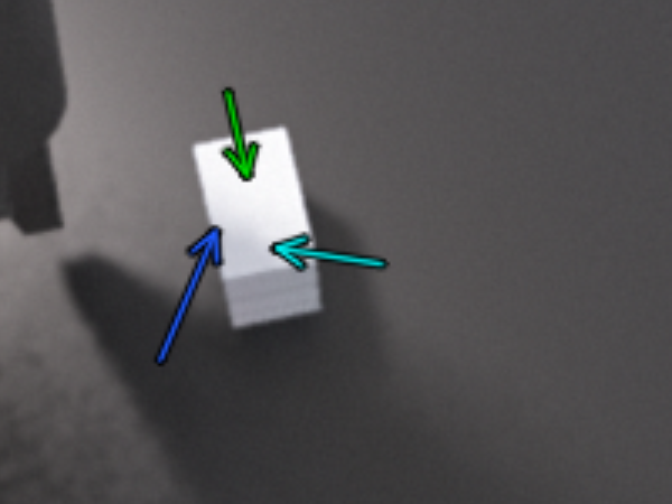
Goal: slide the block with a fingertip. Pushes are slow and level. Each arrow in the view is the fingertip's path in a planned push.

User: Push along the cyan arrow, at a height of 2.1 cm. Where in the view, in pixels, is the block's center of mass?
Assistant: [258, 228]

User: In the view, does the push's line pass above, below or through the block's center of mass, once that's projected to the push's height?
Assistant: Below it

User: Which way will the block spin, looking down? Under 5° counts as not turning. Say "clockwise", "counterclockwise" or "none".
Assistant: clockwise
